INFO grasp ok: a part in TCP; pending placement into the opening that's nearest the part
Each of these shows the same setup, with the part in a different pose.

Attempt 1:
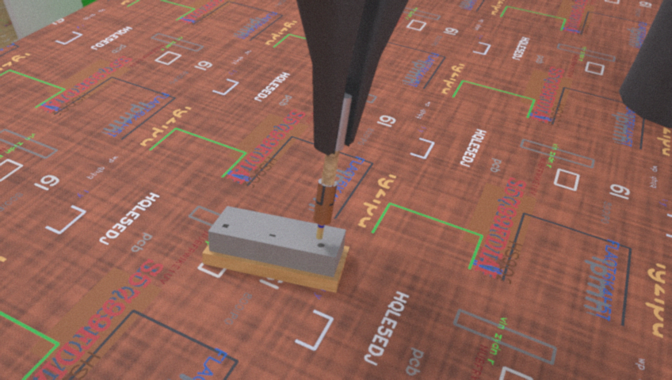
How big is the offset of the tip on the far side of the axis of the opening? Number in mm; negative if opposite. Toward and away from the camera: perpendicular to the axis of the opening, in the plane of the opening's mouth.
2
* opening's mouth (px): x=320, y=245
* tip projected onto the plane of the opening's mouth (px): x=318, y=242

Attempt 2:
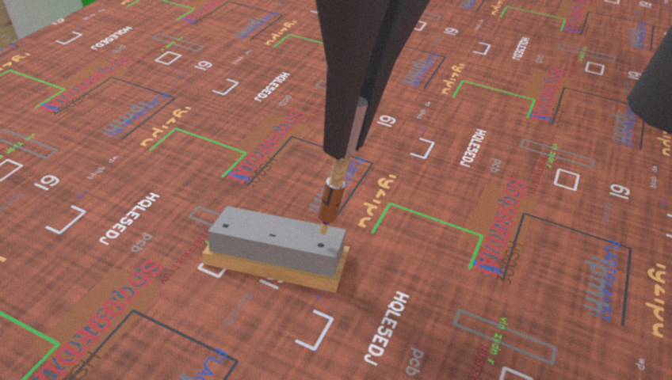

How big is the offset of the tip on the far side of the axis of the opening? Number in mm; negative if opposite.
1
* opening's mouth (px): x=320, y=245
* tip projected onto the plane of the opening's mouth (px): x=322, y=244

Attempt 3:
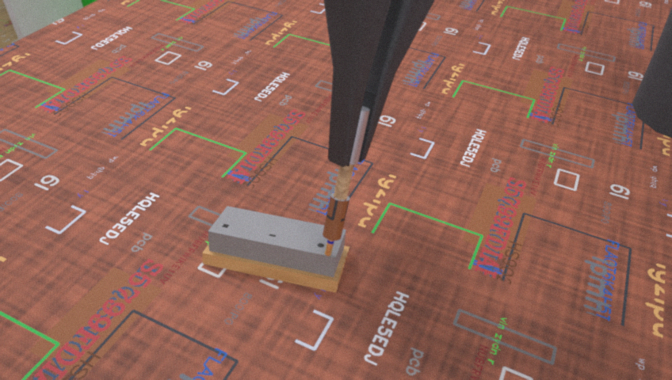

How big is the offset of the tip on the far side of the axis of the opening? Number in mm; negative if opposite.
-8
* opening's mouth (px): x=320, y=245
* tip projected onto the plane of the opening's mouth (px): x=327, y=255

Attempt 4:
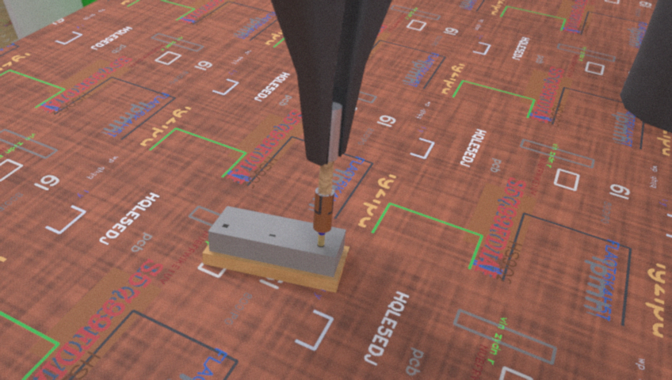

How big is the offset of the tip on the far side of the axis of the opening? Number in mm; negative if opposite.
0
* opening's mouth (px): x=320, y=245
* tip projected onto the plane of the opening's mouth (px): x=320, y=245

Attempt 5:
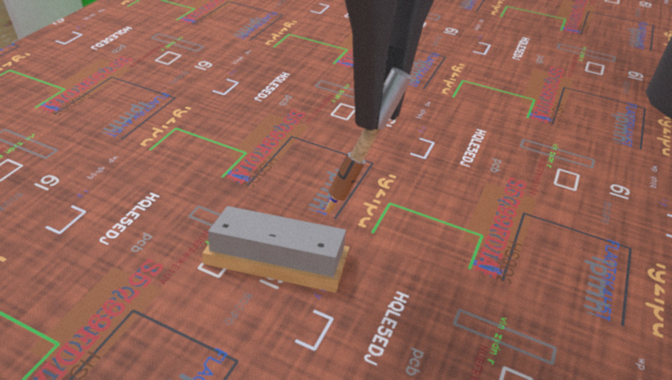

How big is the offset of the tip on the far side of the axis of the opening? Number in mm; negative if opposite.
-2
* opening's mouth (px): x=320, y=245
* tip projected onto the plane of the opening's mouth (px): x=324, y=247

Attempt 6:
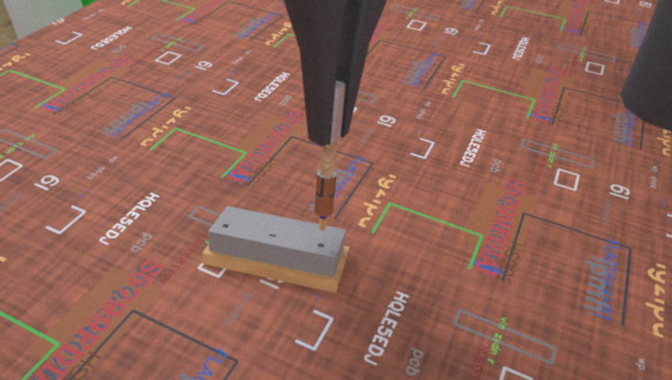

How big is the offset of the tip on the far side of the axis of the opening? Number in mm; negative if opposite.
0
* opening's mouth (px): x=320, y=245
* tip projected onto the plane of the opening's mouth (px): x=320, y=245
